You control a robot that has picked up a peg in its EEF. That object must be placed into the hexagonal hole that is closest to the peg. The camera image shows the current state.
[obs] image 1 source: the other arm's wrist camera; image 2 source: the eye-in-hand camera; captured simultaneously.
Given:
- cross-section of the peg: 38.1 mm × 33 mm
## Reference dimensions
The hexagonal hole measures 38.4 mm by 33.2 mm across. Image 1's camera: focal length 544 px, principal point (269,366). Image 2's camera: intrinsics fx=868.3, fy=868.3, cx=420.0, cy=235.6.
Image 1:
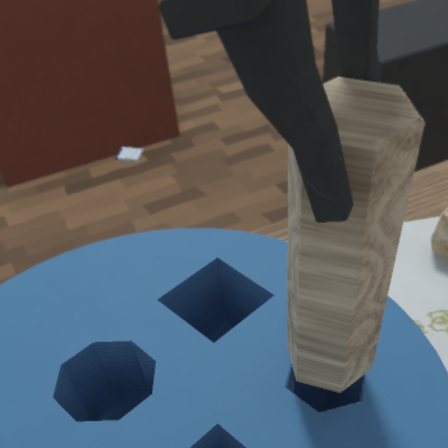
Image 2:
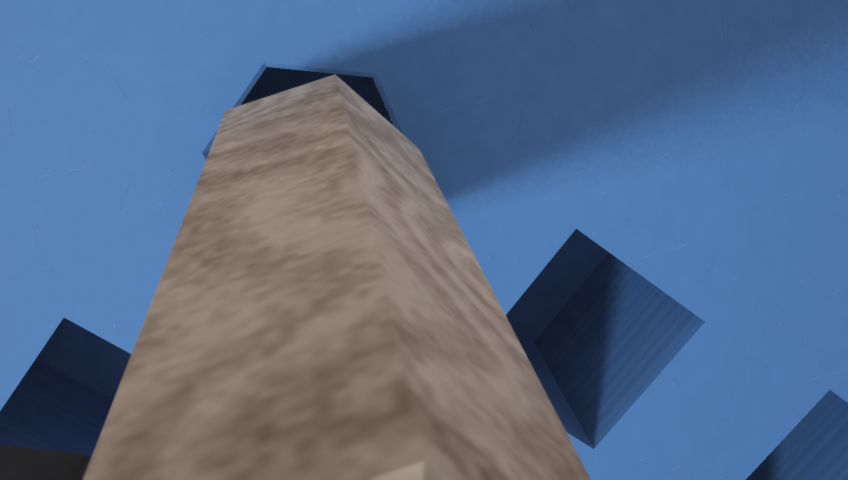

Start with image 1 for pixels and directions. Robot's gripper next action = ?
Twist the peg 24° clockwise, as seen from its back end. Then push it straight in.
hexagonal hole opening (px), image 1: (326,376)
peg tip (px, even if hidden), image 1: (328,358)
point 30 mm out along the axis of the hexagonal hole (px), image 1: (331,333)
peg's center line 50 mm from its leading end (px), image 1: (337,274)
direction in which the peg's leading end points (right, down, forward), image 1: [0.02, 0.60, 0.80]
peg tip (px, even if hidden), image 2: (313,181)
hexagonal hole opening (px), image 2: (312,161)
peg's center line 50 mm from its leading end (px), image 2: (319,299)
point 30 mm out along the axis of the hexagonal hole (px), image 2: (315,212)
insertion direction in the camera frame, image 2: [-0.13, -0.34, 0.93]
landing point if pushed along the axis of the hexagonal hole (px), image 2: (312,161)
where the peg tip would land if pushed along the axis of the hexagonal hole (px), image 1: (326,376)
